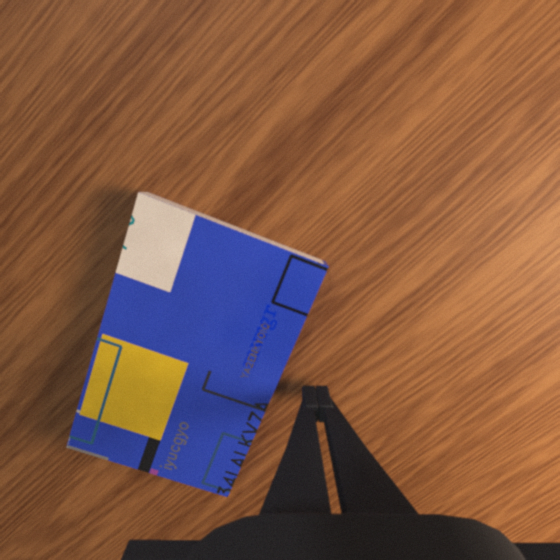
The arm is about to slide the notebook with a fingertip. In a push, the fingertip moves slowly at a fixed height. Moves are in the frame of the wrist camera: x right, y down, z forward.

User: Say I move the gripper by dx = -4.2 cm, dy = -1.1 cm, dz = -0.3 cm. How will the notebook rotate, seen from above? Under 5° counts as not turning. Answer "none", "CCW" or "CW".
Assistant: none

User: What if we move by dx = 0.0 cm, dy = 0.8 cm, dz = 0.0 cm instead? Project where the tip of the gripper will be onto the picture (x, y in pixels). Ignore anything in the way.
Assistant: (314, 408)
